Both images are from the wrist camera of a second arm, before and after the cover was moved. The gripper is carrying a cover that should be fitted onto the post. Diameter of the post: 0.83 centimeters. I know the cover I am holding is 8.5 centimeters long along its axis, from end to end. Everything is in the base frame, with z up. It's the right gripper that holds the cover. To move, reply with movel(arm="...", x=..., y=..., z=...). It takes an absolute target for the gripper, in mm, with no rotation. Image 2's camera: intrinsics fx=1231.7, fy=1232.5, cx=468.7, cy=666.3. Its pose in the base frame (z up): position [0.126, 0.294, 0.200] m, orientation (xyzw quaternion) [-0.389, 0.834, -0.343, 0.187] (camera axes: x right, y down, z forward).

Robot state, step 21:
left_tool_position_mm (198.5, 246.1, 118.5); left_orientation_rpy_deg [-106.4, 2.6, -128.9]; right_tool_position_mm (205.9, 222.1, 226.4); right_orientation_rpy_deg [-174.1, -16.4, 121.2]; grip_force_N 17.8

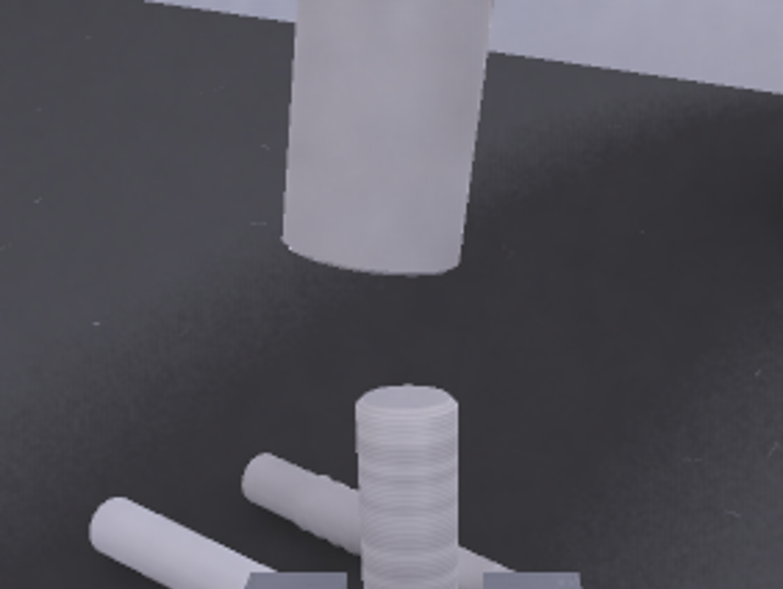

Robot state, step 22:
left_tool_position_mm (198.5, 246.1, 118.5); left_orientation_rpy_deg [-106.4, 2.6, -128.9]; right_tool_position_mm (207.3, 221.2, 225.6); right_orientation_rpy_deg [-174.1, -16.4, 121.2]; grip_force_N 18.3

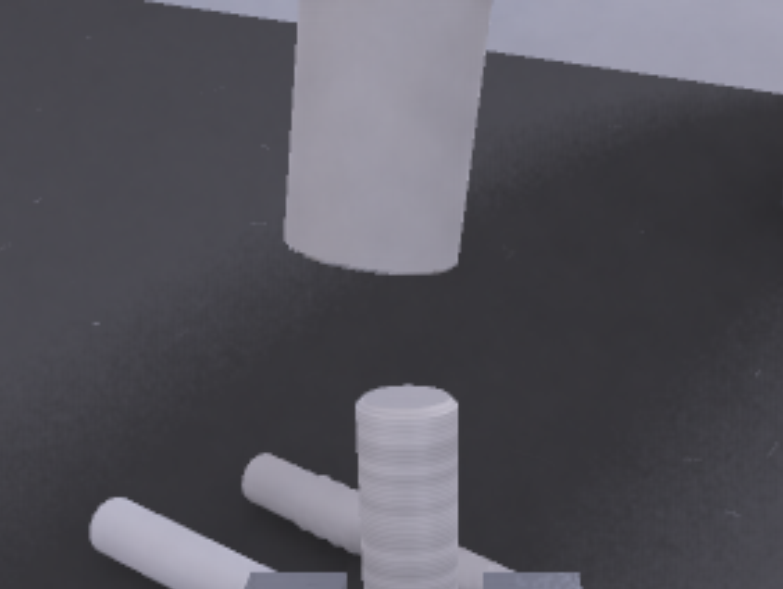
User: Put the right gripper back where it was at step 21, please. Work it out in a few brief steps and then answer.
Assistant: Now at (207.3, 221.2, 225.6)
Move by (-1.4, 0.9, 0.8)
x: 207.3 - 1.4 = 205.9
y: 221.2 + 0.9 = 222.1
z: 225.6 + 0.8 = 226.4
Final answer: movel(arm="right", x=205.9, y=222.1, z=226.4)
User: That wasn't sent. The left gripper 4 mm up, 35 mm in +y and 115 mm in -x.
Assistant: movel(arm="left", x=83.5, y=281.1, z=122.5)
